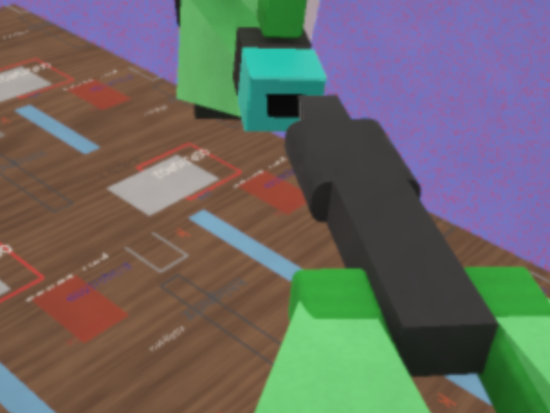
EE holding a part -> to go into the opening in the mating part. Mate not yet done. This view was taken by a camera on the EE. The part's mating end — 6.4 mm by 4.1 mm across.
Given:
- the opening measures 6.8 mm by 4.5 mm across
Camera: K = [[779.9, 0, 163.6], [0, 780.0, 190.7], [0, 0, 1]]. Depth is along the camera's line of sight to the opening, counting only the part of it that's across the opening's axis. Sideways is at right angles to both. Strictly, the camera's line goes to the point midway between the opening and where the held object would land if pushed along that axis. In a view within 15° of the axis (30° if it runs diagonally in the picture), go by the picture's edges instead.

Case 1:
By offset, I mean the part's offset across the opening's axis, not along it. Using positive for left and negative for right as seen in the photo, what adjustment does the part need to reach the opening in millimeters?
+4.6 mm
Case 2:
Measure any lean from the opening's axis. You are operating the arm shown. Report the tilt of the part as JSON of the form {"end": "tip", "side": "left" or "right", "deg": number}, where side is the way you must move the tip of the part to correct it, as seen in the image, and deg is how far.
{"end": "tip", "side": "right", "deg": 3}
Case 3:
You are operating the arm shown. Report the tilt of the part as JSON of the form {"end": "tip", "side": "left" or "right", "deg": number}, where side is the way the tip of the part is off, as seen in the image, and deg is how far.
{"end": "tip", "side": "left", "deg": 3}
